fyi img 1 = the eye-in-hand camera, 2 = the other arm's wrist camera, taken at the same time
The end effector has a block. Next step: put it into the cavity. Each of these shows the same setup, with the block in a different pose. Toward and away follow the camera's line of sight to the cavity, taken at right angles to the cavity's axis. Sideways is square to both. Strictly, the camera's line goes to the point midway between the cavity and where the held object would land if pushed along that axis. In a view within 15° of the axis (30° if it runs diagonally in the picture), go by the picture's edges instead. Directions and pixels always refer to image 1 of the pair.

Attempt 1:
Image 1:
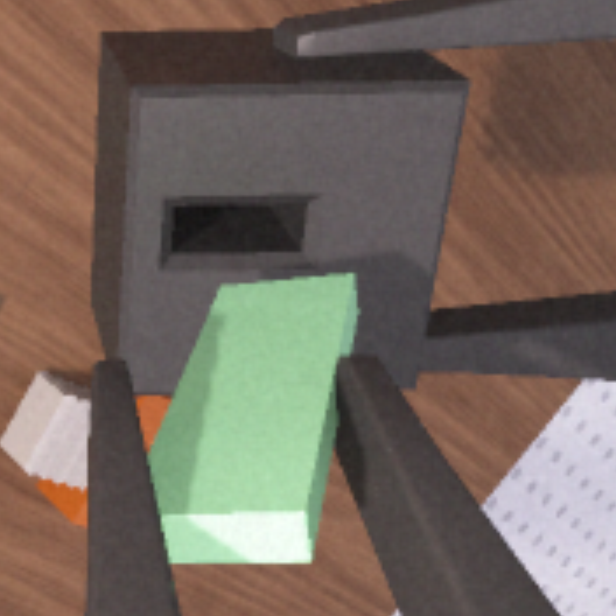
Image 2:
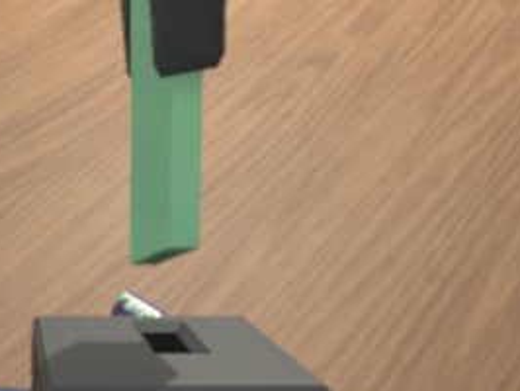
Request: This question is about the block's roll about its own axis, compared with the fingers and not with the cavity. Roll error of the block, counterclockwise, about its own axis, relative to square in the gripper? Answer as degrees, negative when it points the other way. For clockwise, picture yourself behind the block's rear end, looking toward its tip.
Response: 13
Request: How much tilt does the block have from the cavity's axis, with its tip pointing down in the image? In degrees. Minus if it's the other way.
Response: -1
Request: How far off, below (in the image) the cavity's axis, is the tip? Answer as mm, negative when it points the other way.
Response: 2.8
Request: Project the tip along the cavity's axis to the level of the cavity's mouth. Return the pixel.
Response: (262, 256)

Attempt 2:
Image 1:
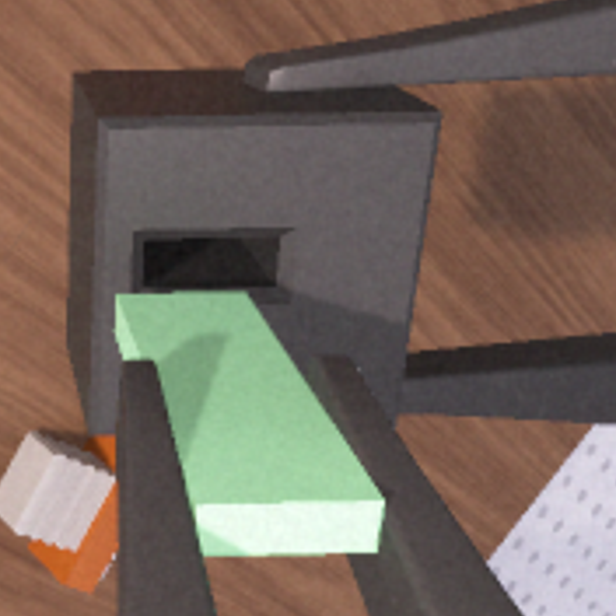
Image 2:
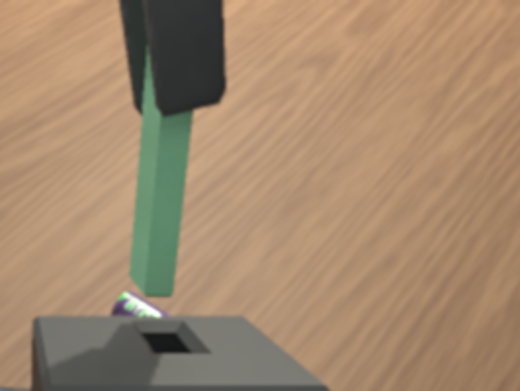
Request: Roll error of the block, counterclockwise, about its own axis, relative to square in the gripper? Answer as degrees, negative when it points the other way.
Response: 0
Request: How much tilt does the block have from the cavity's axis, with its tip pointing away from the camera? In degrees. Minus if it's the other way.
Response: 0
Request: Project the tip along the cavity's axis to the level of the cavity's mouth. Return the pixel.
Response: (168, 291)
